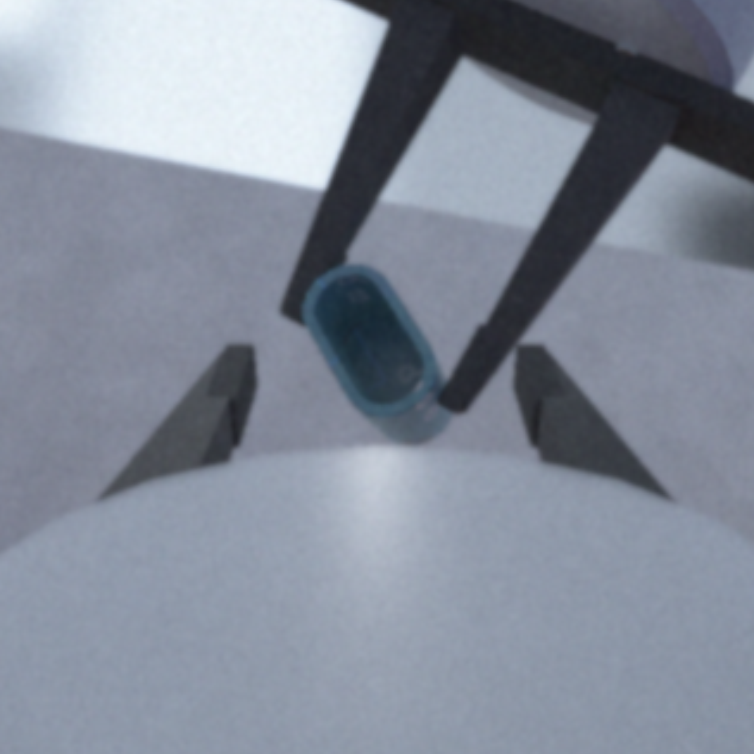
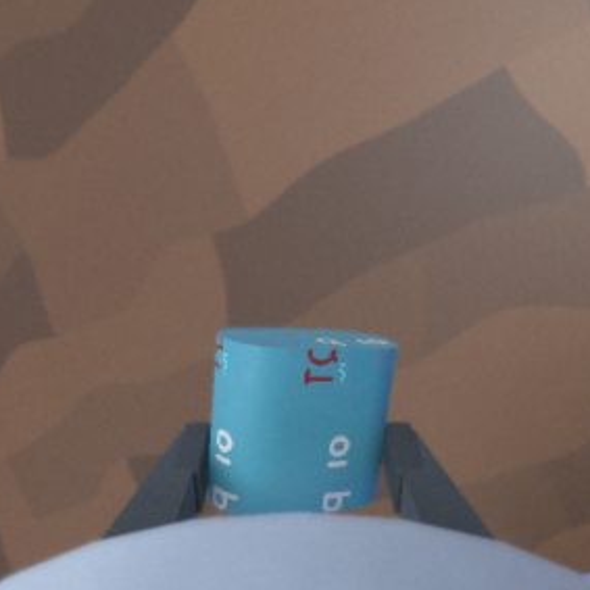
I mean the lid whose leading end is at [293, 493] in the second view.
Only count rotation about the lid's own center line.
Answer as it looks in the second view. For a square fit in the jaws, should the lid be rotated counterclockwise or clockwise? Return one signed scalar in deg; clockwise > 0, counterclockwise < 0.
28
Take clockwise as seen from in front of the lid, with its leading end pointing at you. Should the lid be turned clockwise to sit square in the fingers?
No
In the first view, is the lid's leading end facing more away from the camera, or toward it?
Toward
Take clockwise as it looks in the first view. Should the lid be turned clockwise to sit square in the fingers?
No
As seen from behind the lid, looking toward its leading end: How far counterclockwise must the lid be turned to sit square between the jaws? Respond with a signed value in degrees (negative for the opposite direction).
-28
